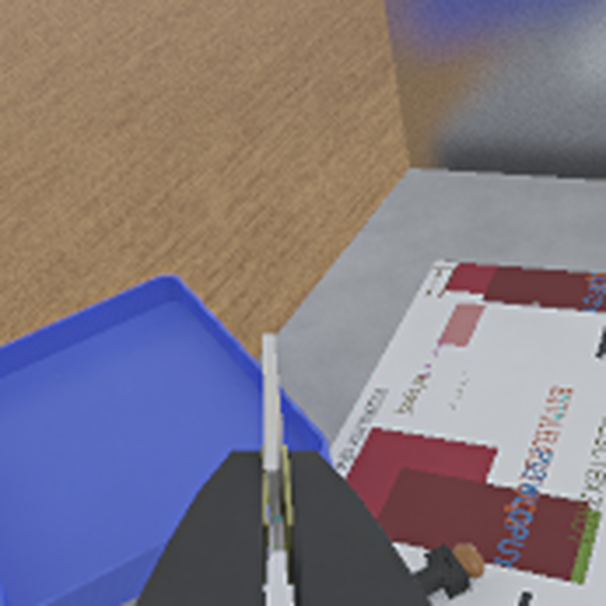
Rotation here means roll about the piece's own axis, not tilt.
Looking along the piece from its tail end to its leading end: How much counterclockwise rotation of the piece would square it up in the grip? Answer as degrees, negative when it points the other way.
-4.5
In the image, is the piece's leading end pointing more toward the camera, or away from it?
Away
